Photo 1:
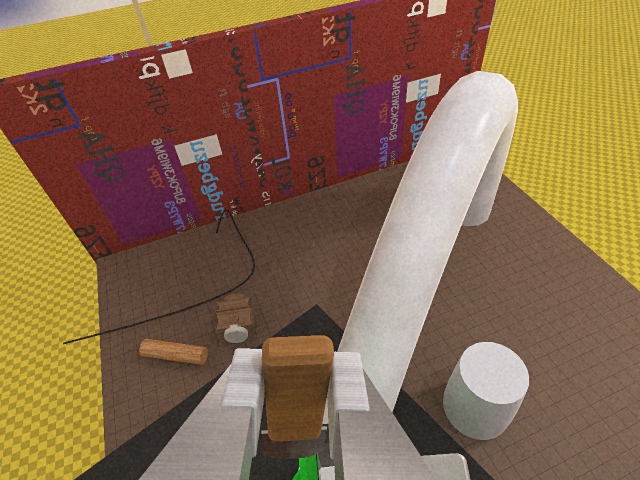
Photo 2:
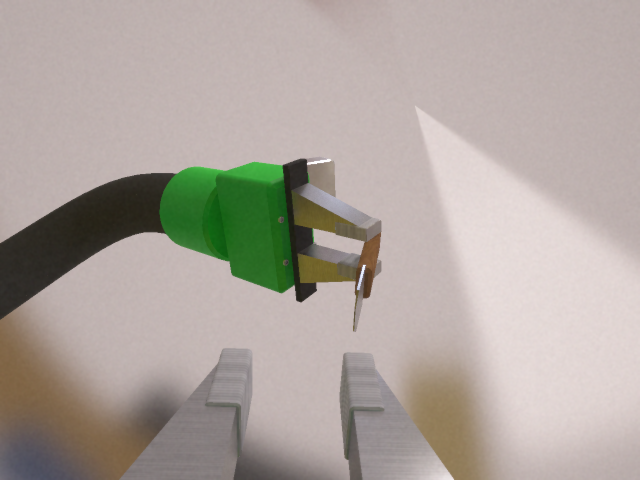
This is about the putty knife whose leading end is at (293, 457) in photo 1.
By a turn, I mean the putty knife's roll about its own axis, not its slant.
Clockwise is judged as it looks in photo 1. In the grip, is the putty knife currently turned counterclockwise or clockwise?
counterclockwise
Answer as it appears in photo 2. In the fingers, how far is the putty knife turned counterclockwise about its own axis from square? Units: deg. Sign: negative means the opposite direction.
-5
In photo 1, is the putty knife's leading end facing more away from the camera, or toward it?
away
